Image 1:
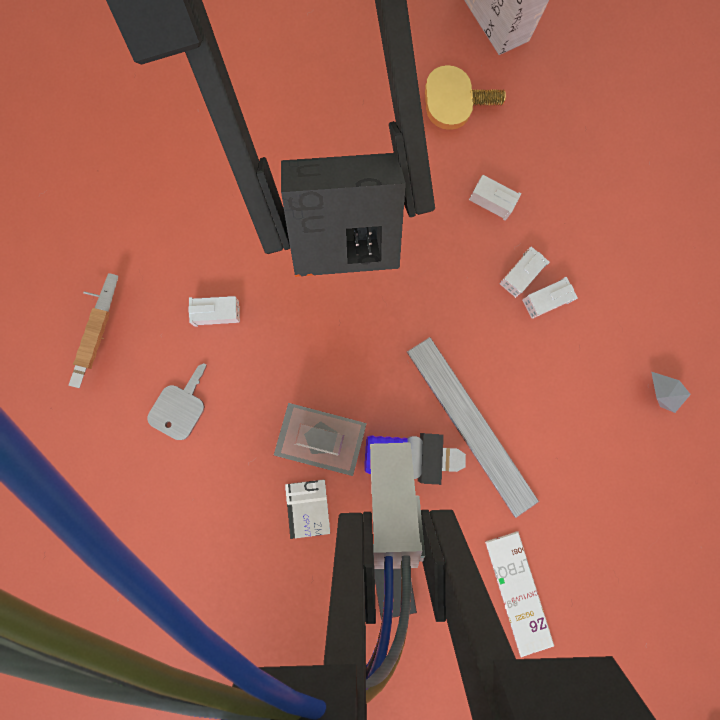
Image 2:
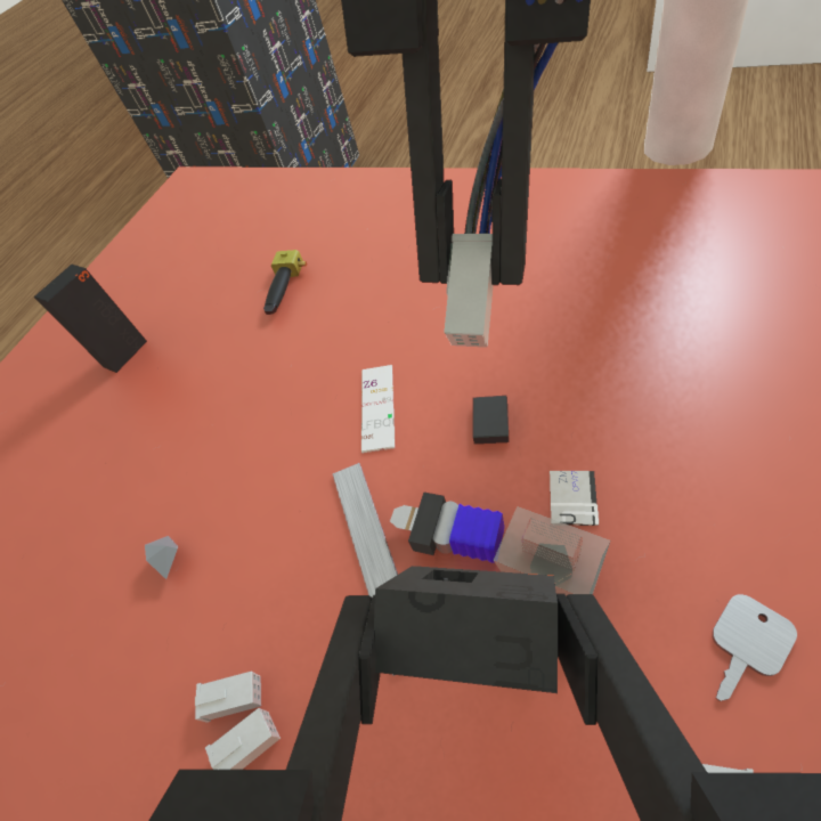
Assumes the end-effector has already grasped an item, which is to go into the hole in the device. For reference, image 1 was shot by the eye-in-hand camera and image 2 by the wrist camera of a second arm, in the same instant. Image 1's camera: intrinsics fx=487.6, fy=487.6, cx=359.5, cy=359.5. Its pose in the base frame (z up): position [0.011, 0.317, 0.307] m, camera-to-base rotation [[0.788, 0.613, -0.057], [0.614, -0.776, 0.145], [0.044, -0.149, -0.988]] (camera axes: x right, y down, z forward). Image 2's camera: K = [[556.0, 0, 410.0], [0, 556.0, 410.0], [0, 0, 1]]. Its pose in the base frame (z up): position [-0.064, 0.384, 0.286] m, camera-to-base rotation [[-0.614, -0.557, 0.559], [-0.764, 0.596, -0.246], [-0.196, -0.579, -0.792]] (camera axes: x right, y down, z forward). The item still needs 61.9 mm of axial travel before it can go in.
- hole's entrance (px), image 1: [364, 245]
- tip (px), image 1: [389, 454]
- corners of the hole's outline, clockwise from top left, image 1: [345, 228], [382, 225], [381, 261], [347, 264]
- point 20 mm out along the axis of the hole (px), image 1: [371, 290]
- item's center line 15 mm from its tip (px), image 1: [393, 506]
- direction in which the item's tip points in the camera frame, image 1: [-0.02, -0.81, 0.59]
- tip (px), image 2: [466, 340]
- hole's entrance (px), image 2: [451, 575]
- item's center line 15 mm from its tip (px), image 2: [471, 290]
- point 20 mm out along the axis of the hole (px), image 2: [453, 489]
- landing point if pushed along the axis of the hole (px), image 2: [461, 562]
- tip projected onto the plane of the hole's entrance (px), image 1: [366, 294]

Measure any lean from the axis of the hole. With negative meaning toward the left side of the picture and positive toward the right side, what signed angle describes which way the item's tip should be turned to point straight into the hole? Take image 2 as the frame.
+4°

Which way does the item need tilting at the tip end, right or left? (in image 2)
Right

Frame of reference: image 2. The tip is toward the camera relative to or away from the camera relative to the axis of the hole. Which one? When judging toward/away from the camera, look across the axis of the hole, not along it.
away

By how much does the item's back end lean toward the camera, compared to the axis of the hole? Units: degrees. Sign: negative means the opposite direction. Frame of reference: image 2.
1

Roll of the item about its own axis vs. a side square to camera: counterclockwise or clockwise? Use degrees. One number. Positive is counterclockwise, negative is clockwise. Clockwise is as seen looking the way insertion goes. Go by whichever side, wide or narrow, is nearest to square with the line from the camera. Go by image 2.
-8
